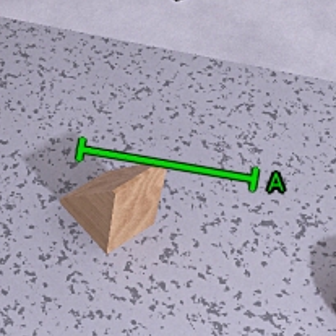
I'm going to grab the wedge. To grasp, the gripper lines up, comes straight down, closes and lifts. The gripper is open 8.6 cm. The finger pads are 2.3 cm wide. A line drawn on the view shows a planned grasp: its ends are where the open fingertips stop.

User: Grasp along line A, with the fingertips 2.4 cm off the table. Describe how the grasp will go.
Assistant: It slips out as the fingers close.
